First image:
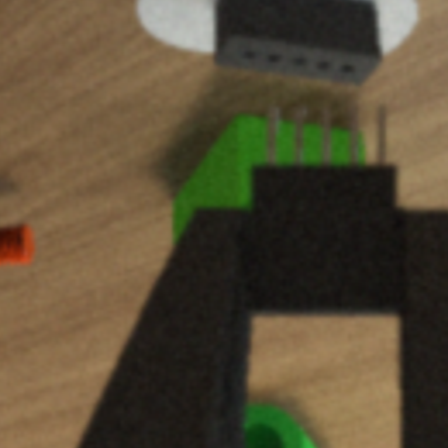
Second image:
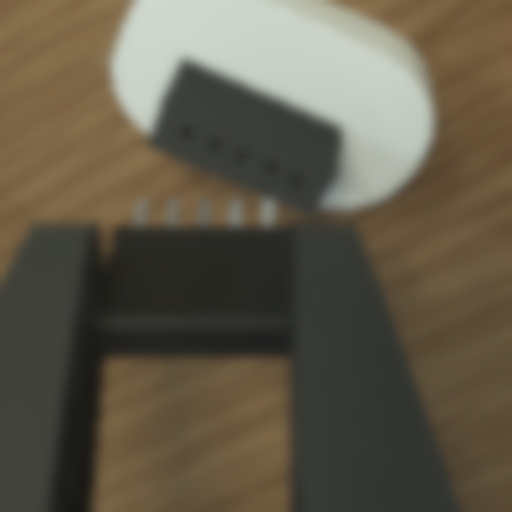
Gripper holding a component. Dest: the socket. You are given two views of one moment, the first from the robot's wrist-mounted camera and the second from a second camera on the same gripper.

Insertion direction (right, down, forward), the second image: [0.09, -0.58, 0.81]
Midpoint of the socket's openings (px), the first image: (299, 61)
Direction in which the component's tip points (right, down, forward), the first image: [0.00, -0.95, 0.30]
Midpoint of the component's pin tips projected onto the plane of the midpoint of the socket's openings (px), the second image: (214, 163)
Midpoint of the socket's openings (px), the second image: (242, 158)
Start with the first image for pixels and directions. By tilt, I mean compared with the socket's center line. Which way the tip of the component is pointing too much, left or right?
It points too much to the right.
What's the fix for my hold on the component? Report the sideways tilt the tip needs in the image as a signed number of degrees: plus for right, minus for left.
-5°
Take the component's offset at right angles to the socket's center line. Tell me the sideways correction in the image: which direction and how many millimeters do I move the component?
Left, 3 mm
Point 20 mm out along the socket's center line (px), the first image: (307, 199)
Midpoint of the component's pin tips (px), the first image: (326, 107)
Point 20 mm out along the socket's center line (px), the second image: (220, 267)
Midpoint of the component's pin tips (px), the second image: (205, 203)
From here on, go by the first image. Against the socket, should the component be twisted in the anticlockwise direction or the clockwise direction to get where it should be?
clockwise
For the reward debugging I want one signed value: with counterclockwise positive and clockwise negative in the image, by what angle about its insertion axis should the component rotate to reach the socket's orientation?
-25°
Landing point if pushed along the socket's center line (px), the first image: (323, 56)
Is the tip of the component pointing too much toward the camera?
Yes
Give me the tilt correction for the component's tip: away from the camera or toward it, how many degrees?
Away from the camera, 7°
